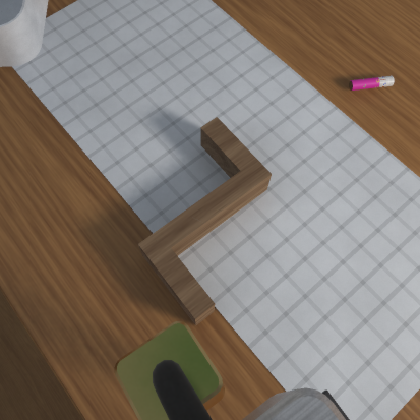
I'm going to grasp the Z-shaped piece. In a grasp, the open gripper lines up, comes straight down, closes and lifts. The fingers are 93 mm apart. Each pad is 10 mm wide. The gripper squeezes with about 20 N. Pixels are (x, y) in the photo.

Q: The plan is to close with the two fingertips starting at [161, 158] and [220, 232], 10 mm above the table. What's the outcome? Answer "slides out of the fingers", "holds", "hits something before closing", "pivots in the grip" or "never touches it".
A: holds
